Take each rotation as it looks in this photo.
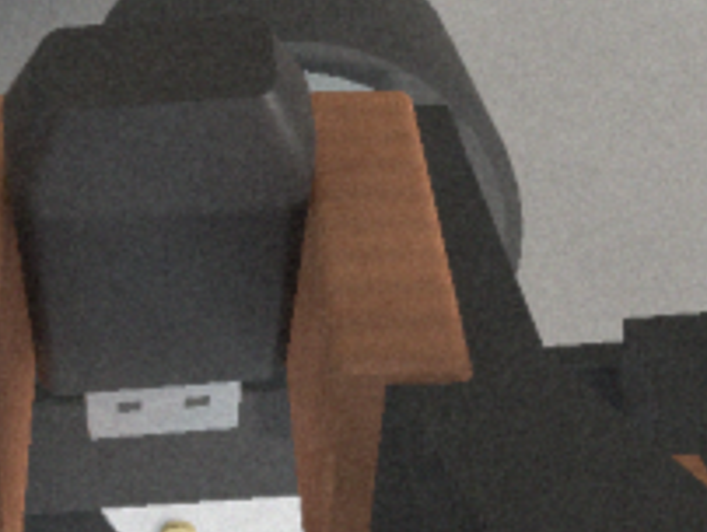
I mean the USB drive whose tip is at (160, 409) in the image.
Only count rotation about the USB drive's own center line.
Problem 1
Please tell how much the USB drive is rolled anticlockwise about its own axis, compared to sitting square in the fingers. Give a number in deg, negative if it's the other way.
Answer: 5
